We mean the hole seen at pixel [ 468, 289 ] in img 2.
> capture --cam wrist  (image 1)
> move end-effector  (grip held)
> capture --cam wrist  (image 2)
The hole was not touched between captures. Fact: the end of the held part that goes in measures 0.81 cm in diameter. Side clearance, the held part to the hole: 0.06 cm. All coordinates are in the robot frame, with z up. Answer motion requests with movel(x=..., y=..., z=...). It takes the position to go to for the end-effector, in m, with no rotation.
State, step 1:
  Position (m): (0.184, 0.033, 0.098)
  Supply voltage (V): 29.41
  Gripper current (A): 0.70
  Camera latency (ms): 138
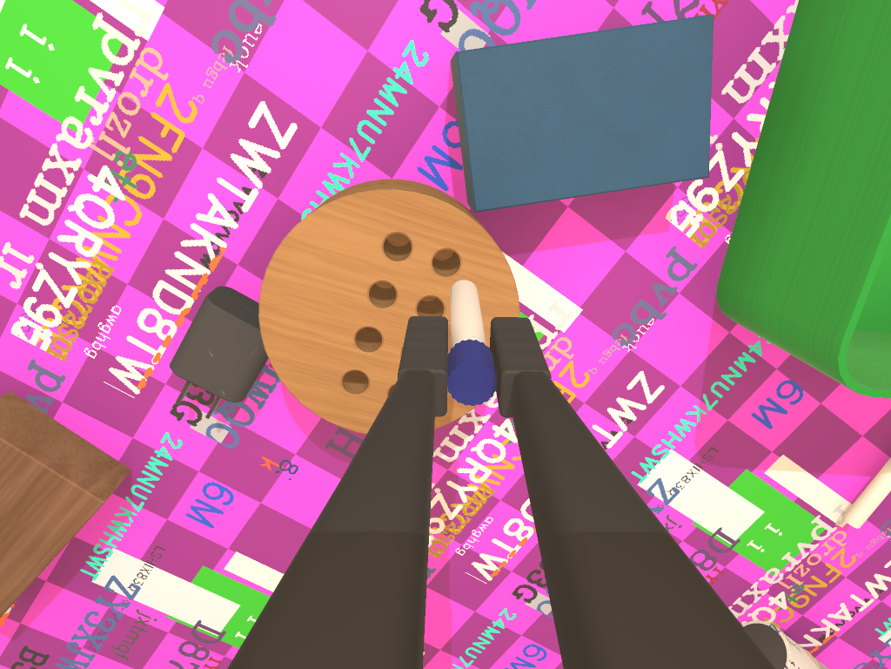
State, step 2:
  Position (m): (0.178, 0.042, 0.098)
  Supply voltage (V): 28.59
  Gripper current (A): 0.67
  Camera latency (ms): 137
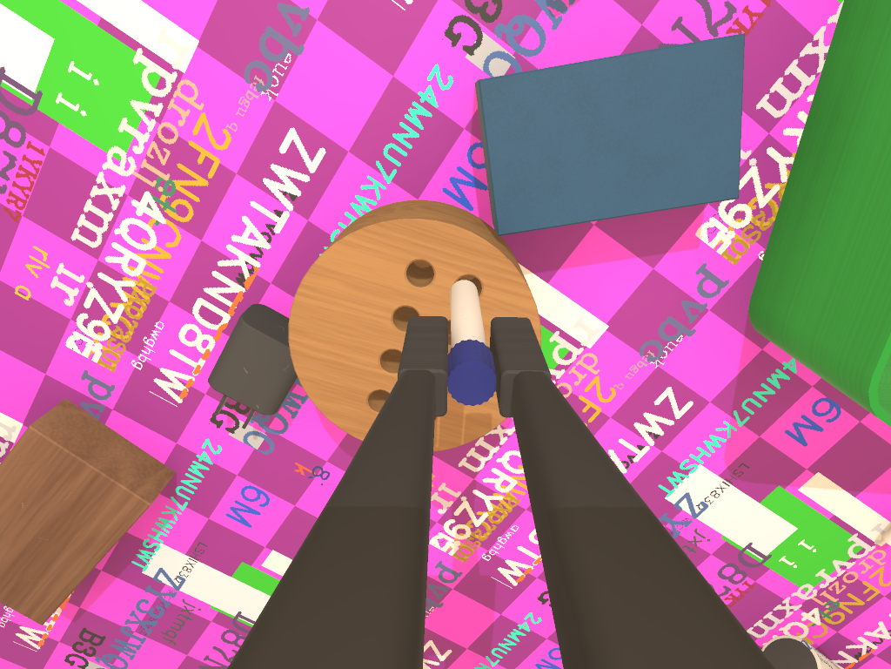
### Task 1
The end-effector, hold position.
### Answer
movel(x=0.178, y=0.042, z=0.098)
